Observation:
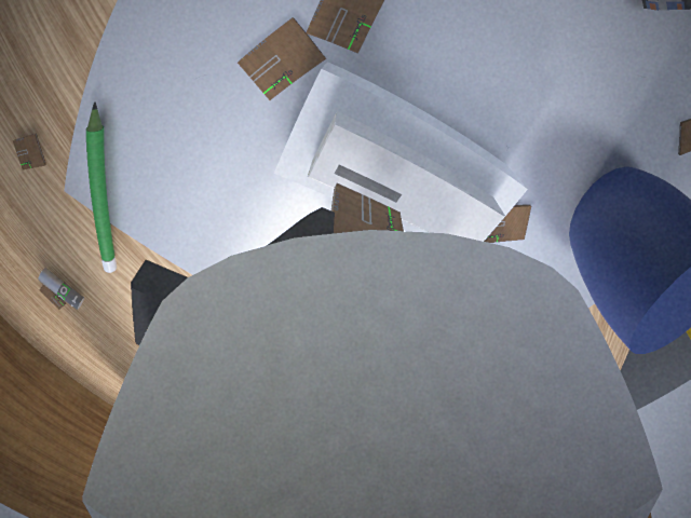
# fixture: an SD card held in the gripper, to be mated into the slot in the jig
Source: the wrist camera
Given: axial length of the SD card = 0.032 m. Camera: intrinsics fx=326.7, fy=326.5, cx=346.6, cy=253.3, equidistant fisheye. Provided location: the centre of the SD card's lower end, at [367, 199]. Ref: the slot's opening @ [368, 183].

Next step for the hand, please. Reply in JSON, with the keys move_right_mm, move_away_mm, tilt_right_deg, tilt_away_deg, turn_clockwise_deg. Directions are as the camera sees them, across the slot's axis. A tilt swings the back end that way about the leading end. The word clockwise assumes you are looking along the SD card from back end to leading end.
{"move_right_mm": 0.6, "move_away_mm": 0.1, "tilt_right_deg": 0, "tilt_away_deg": 0, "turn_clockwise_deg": 0}
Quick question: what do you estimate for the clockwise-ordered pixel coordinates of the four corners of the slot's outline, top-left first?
[338, 164], [402, 194], [396, 202], [333, 173]
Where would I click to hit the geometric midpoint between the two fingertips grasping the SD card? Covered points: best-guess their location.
[367, 237]
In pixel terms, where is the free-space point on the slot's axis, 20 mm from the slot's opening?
[370, 213]
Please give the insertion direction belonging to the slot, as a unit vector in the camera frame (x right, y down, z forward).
[0.03, -0.64, 0.77]
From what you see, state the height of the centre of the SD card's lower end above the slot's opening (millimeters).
11.6
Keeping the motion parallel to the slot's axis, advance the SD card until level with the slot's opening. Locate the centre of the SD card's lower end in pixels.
[367, 183]
